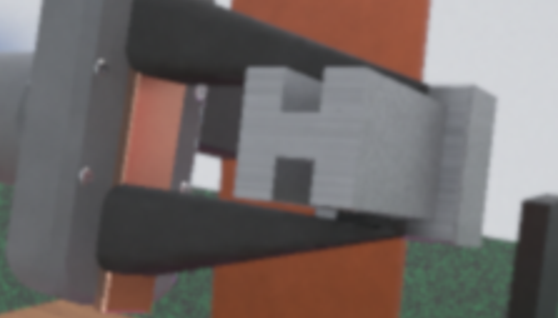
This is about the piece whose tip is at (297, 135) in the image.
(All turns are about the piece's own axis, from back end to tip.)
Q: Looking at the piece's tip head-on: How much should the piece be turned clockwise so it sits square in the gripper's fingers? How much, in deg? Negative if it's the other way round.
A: 3

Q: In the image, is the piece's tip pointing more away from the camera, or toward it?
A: Toward

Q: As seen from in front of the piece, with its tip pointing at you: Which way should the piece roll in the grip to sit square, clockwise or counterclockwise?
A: Clockwise
